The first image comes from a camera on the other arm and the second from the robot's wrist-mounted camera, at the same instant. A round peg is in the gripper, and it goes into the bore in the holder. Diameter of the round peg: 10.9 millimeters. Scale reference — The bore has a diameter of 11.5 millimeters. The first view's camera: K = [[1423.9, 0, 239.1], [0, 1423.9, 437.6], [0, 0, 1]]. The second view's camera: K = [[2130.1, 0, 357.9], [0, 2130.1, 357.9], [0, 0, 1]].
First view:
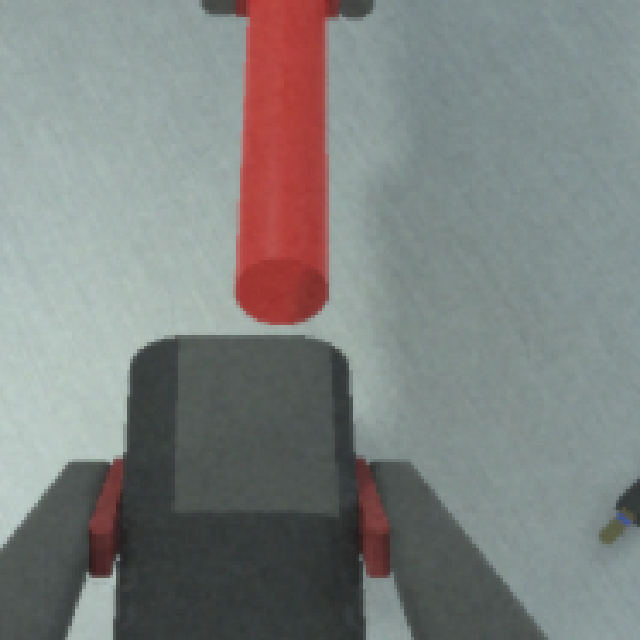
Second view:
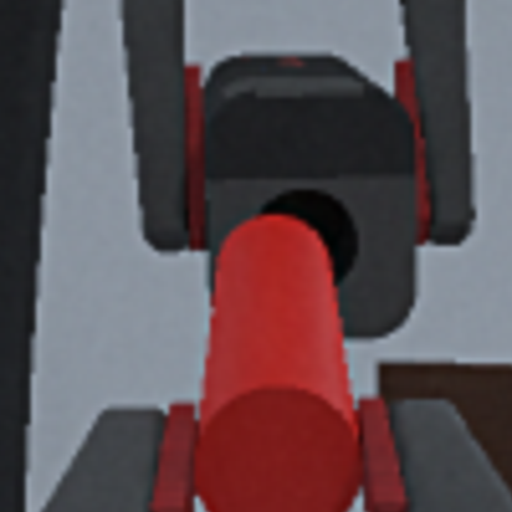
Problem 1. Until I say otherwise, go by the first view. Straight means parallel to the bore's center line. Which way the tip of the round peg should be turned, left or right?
It should be turned to the right.
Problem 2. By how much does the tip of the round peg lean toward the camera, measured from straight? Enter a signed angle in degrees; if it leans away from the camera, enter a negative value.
2°
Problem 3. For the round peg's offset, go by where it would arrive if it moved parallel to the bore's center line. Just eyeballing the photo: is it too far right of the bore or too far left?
It's too far right.
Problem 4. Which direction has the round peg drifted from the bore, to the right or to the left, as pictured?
It has drifted to the right.
